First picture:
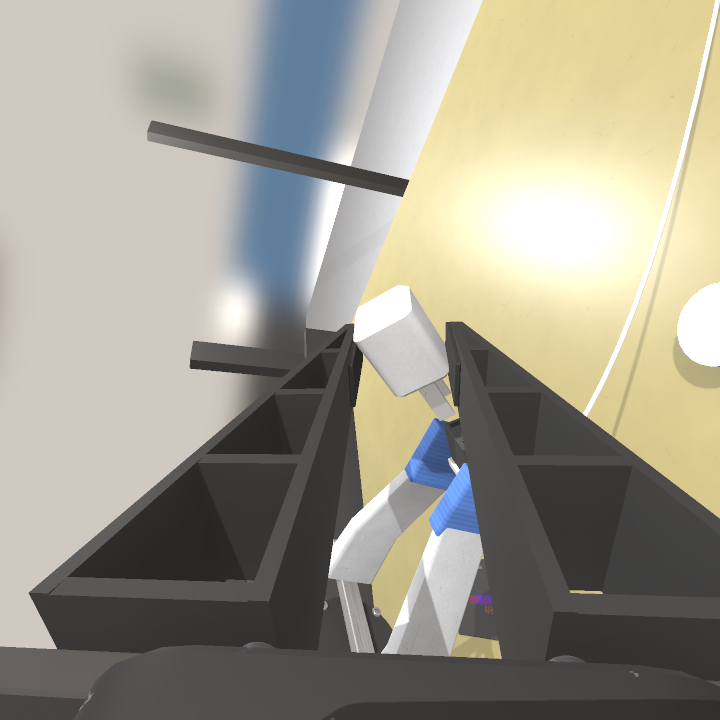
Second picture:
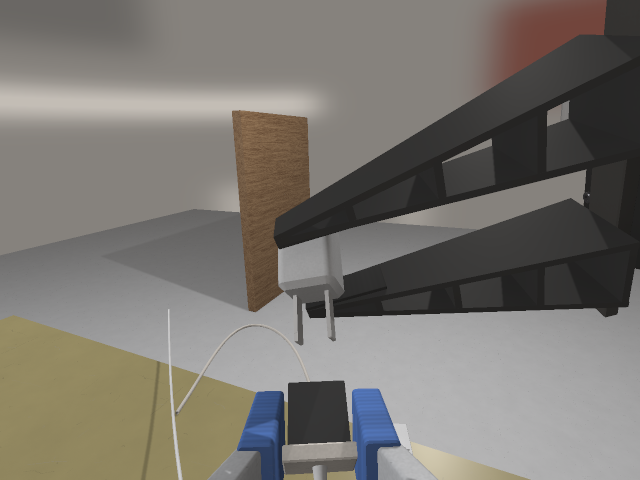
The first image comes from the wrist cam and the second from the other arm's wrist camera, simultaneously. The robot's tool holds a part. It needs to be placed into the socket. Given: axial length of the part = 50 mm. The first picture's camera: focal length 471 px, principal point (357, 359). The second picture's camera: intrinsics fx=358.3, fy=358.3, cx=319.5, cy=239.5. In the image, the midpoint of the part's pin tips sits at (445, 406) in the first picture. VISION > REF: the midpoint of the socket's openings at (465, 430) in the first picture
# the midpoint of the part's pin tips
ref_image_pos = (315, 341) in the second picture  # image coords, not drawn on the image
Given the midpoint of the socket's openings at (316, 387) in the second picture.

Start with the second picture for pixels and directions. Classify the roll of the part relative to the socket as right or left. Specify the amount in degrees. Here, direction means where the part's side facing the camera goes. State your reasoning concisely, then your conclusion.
Across its tip, its midline runs from (297, 344) to (333, 339)
Matched to the socket, that would run from (295, 342) to (334, 340)
So it's rolled about 18° left
So: left, 18°
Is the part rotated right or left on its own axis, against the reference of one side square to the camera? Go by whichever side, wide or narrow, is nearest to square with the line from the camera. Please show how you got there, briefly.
Across its tip, its midline runs from (297, 344) to (333, 339)
Square to the camera, that would run from (295, 342) to (334, 340)
So it's rolled about 16° left
So: left
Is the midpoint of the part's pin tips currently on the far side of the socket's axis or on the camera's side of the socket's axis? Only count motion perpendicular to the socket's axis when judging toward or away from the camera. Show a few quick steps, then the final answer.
The second picture: tip at (315, 341), socket at (316, 387)
The first picture: tip at (445, 406), socket at (465, 430)
Let g be the gap along the axis, d the offset away from the second picture's camera, and s the offset to the right in the second picture
s ≈ 0.5 mm
In the second picture it looks 15.7 mm out along the axis: 0.92 g - 0.39 d = 15.7
In the first picture it looks -5.1 mm across the axis (right is positive): 0.96 d + 0.26 s = -5.1
Solving: g = 14.8 mm, d = -5.4 mm
So: camera's side
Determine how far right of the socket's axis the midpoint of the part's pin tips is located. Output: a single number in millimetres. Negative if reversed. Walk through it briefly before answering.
Tip at (315, 341), socket at (316, 387)
Gap along the axis ≈ 14.8 mm
Pushed straight in, it lands at (317, 381)
Its miss has a component of 1.4 px right
Scale that way ≈ 2.91 px/mm
Offset = 1.4 / 2.91 = 0.5 mm
So: 0.5
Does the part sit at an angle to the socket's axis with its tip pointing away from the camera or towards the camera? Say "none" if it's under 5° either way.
away
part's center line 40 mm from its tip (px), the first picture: (392, 328)
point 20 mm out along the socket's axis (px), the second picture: (313, 336)
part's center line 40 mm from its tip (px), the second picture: (310, 245)
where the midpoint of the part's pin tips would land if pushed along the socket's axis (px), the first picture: (453, 436)
